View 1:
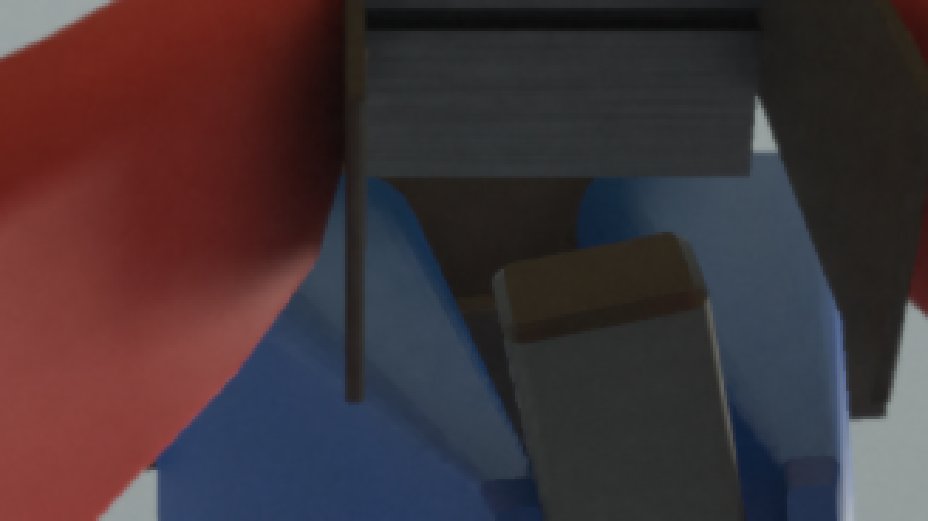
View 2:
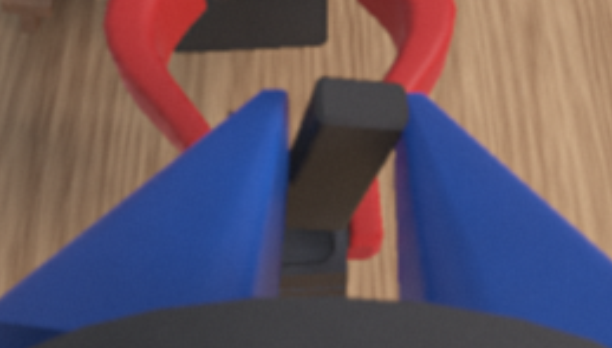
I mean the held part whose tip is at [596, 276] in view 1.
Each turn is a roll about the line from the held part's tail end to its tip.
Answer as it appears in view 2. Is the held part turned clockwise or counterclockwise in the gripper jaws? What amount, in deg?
Counterclockwise, 4°
